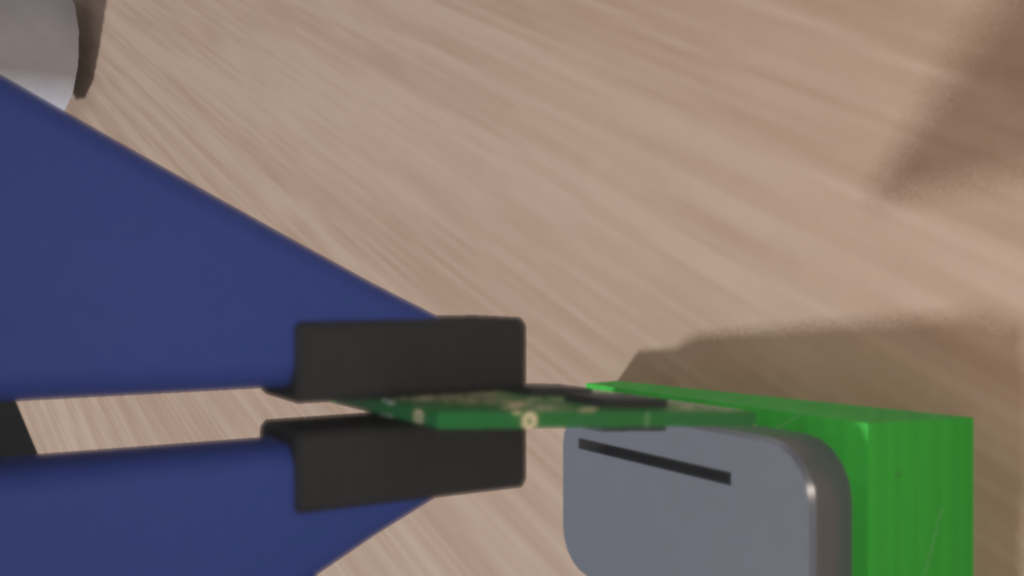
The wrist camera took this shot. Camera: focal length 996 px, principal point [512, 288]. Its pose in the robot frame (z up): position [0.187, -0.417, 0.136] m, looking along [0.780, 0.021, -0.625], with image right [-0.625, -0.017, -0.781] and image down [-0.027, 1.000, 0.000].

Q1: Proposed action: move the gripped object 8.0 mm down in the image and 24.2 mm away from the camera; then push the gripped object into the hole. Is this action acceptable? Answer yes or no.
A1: No. Swing the gripped object's rear end 3.4° down in the image and 3.1° away from the camera, pivoting on its leading end. Then make that move, and guide it straight in.
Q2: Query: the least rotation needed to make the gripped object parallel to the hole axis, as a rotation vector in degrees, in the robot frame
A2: [-4, 2, 1]
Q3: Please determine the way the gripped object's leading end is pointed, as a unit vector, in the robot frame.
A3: [-0.10, 0.07, -0.99]
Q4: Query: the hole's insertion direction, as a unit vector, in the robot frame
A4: [-0.14, 0.00, -0.99]
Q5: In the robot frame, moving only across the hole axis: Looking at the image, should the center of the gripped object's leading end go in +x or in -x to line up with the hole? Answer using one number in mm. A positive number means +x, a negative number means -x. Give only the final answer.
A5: 21.8
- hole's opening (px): [646, 459]
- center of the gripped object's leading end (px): [648, 402]
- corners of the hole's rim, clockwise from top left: [578, 437], [730, 472], [730, 485], [578, 448]
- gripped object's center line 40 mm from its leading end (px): [372, 400]
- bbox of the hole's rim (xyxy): [578, 437, 730, 485]
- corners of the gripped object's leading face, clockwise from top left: [563, 384], [757, 411], [756, 425], [563, 395]
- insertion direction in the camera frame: [0.86, 0.00, 0.51]
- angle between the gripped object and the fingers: 4.6°
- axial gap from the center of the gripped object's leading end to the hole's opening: 17.5 mm
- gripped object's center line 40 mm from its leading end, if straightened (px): [365, 423]
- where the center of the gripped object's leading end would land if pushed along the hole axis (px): [746, 395]
